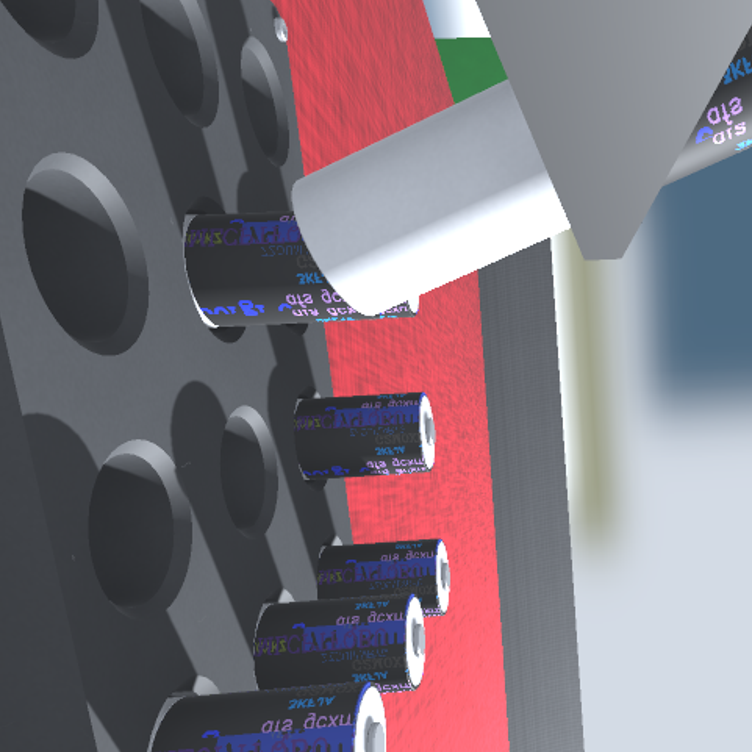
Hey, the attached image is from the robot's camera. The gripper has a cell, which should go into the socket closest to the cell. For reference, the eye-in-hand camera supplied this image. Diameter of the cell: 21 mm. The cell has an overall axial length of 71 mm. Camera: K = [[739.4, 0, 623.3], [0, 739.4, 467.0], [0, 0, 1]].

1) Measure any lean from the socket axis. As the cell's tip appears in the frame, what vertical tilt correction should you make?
Tip tilted up

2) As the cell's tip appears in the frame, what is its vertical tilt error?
Tip tilted down

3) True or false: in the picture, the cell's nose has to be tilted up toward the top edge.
True

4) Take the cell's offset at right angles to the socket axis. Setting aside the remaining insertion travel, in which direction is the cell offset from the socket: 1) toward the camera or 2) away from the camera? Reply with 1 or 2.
2

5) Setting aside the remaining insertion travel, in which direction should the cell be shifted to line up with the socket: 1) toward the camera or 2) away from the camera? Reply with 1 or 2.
1

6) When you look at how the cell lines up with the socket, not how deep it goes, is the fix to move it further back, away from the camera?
No

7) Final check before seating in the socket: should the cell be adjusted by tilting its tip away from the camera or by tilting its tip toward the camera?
It should be adjusted by tilting its tip 6° toward the camera.

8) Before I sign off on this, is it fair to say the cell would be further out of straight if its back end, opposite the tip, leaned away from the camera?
No

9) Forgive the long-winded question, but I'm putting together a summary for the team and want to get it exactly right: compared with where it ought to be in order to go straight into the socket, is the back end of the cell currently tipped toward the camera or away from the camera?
Toward
